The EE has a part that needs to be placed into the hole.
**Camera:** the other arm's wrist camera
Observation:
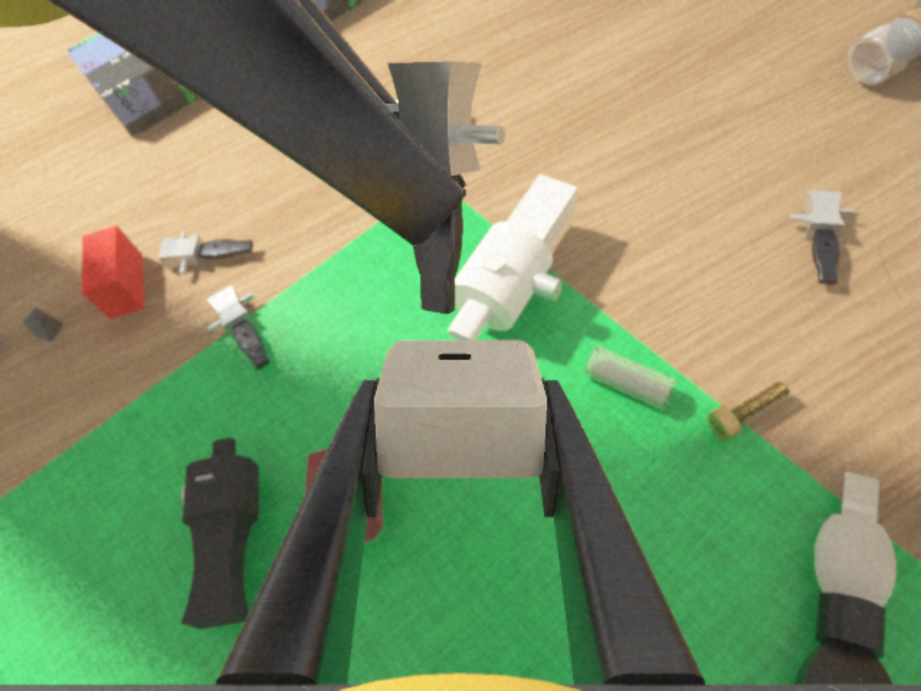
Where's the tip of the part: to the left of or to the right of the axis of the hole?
Left

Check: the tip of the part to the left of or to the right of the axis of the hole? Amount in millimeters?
Left, 3.2 mm

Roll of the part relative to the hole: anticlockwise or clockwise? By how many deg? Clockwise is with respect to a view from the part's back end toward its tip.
Clockwise, 31.4°

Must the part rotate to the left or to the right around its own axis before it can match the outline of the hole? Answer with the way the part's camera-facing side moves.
Right

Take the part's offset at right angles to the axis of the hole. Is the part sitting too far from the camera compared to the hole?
No

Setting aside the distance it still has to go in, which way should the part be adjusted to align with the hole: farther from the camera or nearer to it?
Farther

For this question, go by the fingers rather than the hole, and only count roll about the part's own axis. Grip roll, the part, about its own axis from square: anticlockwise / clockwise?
Clockwise
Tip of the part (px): (437, 310)
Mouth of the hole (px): (454, 356)
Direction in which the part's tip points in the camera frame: [0.00, 0.93, 0.36]
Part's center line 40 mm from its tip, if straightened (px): (434, 79)
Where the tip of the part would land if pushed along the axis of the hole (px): (438, 367)
